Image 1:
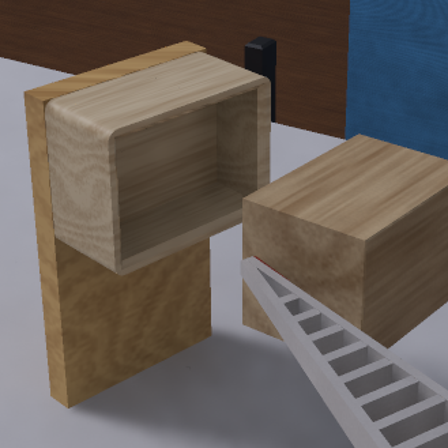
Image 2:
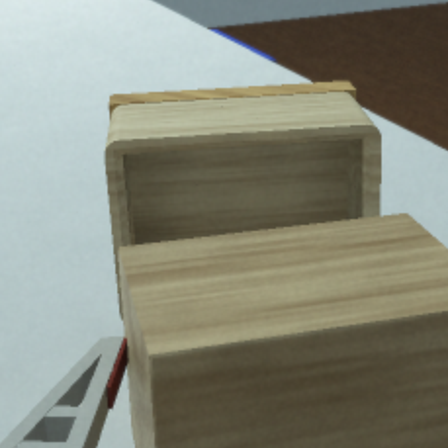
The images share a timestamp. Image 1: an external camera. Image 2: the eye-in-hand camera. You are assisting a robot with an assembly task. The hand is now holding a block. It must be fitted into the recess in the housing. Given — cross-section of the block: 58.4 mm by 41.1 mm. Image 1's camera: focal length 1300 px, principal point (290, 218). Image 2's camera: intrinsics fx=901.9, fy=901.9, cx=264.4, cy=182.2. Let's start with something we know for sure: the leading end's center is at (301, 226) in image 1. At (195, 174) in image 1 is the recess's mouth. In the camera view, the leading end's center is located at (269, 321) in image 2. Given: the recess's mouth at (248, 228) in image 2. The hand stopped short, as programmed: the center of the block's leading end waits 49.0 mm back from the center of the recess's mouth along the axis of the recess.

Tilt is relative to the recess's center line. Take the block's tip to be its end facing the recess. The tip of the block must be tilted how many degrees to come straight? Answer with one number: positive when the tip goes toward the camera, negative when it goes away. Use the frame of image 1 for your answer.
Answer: -7°

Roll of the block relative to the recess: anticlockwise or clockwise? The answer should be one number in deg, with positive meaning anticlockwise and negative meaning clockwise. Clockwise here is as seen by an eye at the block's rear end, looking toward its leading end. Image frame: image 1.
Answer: -1

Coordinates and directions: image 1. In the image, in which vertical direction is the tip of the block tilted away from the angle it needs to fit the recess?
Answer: Down
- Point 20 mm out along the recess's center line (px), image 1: (237, 194)
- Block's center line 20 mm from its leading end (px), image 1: (356, 245)
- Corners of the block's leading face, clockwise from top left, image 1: (242, 198), (356, 135), (352, 249), (242, 322)
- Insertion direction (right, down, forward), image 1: [-0.71, -0.34, 0.62]
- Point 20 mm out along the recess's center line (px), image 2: (256, 262)
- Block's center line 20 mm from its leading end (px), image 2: (297, 372)
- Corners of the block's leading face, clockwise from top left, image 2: (119, 248), (404, 214), (397, 385), (133, 429)
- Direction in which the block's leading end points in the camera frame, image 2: [-0.26, -0.32, 0.91]
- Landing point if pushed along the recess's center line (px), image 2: (246, 227)
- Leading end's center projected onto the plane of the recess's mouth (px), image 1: (194, 174)

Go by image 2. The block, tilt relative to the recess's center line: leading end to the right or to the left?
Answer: Left

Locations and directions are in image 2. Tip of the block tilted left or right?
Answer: Left
